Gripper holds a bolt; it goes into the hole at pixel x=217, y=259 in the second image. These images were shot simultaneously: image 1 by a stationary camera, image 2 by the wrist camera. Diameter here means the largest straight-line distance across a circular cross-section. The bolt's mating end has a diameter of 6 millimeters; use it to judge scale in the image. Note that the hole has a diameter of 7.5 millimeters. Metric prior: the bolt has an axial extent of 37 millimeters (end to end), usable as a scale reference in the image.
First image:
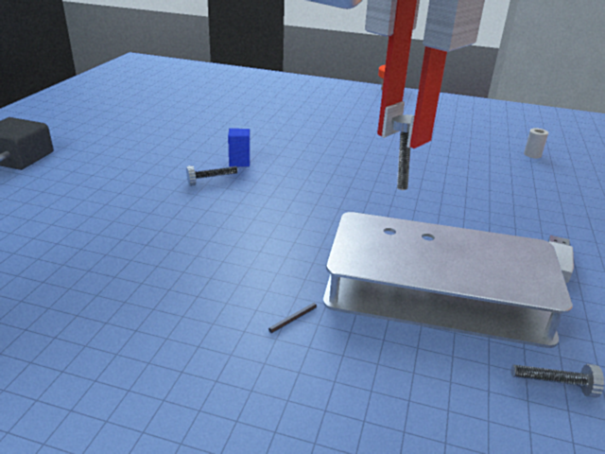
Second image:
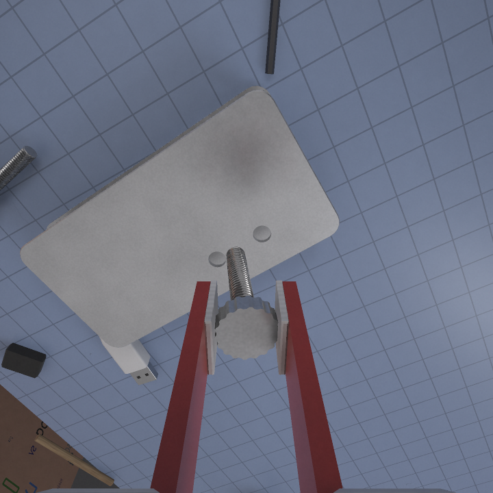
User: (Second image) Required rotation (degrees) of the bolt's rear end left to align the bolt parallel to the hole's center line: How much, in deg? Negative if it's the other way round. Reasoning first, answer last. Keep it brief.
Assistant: Leading end at (235, 254)
30 mm back along its center line: (244, 314)
If it were straight, that would be at (232, 315)
The difference has a component of 12.3 px right
At about 4.27 px/mm, that's 12.3 / 4.27 = 2.9 mm
Its rear end leans asin(2.9 / 30) = 6° that way, so its leading end points left
Answer: 6
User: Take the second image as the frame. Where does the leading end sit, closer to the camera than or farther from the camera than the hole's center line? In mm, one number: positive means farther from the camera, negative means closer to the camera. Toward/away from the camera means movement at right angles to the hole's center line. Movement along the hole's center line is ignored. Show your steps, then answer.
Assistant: The second image: leading end at (235, 254), hole at (217, 259)
The first image: leading end at (402, 188), hole at (428, 237)
Let g be the gap along the axis, d the offset away from the second image's camera, and s the offset to the right in the second image
s ≈ 6.3 mm
In the second image it looks -2.2 mm out along the axis: 0.49 g + 0.87 d - 0.04 s = -2.2
In the first image it looks 22.4 mm out along the axis: 0.85 g + 0.43 d + 0.3 s = 22.4
Solving: g = 35.3 mm, d = -22.1 mm
Answer: -22.1
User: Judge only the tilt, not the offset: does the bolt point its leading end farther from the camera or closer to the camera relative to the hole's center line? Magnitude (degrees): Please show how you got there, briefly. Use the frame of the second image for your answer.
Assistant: If it were straight, the bolt would be seen about 28° from end-on
It's seen about 28° from end-on
Its rear end leans 28 - 28 = 0°
Answer: 0°
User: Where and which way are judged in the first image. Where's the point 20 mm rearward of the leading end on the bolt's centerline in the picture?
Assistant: (404, 152)
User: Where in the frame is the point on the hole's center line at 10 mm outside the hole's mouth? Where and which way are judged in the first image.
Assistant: (431, 222)
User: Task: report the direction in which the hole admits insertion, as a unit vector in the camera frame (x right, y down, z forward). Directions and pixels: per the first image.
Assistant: [-0.04, 0.84, 0.53]
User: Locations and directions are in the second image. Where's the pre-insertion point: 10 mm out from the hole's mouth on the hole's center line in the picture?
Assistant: (215, 271)
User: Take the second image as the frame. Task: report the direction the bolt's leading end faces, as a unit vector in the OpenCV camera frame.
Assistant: [-0.10, -0.44, 0.89]
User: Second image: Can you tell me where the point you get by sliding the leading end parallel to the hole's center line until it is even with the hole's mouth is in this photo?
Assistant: (237, 212)
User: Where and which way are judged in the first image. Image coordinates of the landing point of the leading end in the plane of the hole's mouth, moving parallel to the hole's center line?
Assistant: (393, 244)
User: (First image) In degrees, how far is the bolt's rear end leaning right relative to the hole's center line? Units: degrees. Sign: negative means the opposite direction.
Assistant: -5
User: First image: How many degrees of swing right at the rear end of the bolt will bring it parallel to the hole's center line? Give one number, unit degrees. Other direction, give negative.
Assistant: 5
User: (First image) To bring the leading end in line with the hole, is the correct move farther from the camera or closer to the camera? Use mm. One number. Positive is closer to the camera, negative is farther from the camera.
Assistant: -13.9
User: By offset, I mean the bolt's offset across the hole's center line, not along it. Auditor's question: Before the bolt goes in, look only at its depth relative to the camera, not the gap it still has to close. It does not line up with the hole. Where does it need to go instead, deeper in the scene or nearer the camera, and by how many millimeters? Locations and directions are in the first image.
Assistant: Deeper in the scene, 13.9 mm
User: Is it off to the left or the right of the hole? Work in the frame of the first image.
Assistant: left
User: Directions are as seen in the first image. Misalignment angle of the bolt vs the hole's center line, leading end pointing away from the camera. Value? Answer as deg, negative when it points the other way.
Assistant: -3
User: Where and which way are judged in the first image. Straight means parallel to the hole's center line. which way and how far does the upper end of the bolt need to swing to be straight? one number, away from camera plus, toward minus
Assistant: -3°
